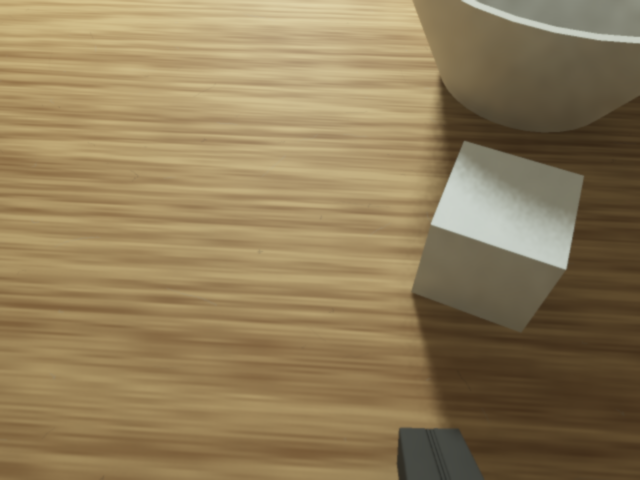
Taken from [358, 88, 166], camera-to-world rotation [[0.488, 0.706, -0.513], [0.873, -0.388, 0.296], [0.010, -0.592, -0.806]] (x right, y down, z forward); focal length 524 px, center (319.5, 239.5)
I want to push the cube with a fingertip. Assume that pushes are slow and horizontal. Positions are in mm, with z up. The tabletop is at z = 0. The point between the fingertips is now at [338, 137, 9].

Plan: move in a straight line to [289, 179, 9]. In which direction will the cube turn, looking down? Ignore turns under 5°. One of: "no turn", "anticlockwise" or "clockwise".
clockwise

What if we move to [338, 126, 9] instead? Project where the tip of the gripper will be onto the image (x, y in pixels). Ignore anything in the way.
[397, 466]

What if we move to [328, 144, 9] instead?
[426, 405]
